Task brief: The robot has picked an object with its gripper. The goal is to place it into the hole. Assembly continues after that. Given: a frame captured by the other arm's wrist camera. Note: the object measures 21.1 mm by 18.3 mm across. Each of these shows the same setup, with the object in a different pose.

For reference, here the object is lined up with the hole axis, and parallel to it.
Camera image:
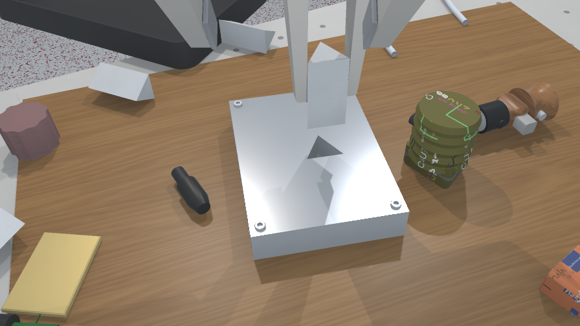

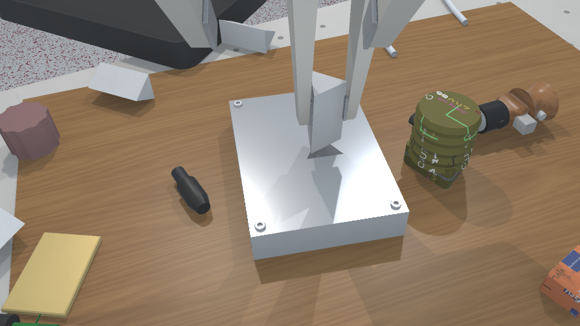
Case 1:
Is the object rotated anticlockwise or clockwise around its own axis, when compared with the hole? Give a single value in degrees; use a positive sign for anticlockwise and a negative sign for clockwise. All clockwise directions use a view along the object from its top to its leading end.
24
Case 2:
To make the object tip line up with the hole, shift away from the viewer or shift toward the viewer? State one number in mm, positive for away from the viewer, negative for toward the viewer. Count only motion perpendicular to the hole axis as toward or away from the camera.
1
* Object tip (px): (319, 139)
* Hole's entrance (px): (322, 149)
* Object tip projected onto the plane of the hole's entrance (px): (319, 149)

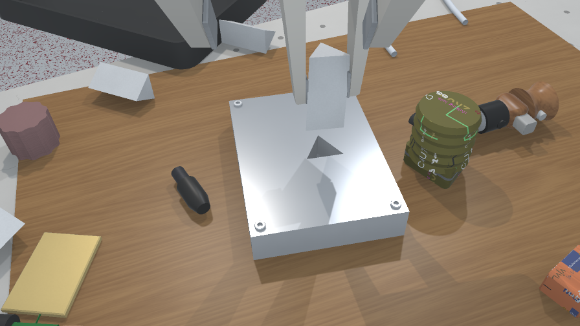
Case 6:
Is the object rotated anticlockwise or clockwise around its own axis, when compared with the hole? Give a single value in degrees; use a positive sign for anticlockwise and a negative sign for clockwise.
1
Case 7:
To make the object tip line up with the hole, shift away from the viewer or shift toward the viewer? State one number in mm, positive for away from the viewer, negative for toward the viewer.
4
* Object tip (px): (322, 123)
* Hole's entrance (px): (322, 149)
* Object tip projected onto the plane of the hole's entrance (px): (321, 153)

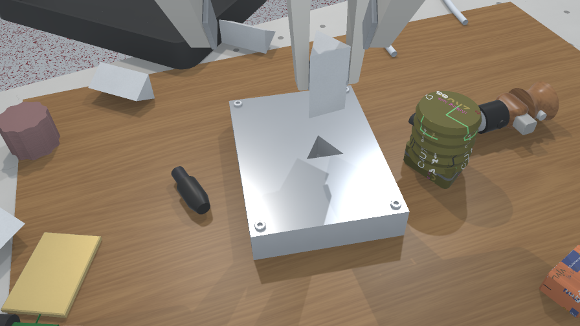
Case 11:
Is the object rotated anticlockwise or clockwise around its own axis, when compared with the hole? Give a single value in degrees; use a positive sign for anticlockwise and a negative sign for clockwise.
9
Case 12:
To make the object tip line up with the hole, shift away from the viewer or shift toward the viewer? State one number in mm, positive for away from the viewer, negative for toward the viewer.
-4
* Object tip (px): (322, 106)
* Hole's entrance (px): (322, 149)
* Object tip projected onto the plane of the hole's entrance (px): (321, 145)
